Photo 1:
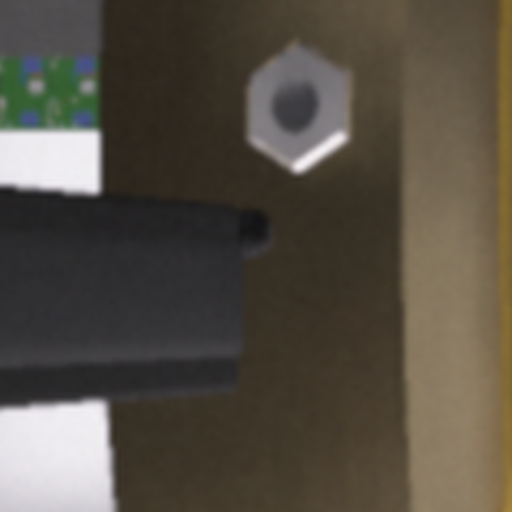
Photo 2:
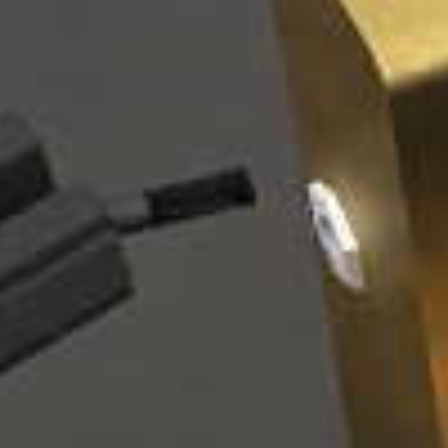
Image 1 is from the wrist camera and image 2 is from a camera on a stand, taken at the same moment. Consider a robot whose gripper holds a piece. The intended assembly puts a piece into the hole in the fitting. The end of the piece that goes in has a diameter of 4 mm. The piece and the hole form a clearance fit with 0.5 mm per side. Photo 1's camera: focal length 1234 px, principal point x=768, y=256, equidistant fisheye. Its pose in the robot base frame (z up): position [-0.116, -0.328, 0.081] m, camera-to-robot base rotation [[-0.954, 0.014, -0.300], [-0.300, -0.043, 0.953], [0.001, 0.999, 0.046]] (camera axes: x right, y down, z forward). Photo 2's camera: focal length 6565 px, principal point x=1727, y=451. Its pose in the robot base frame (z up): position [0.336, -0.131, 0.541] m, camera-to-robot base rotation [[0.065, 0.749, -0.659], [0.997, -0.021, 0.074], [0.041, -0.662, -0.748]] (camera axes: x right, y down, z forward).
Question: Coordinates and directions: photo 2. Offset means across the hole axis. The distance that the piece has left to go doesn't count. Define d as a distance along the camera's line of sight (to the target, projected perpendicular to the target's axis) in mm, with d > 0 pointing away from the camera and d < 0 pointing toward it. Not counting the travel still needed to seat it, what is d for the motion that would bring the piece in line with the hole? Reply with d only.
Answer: 7.8

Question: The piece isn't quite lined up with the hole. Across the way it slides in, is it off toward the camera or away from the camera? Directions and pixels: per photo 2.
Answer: toward

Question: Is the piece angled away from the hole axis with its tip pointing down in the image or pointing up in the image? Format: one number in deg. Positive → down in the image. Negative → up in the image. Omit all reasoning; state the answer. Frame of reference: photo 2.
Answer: 6

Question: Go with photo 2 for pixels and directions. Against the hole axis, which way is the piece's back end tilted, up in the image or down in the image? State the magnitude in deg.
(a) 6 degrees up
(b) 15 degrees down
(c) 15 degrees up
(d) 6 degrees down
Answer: a
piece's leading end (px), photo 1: x=253, y=231
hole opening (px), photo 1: x=294, y=105
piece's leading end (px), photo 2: x=250, y=185
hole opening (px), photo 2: x=329, y=238
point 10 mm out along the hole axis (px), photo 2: x=231, y=273
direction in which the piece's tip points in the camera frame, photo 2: [0.88, -0.25, 0.40]
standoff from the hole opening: 6.7 mm
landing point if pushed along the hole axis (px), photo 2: x=316, y=162
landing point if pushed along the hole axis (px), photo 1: x=294, y=229
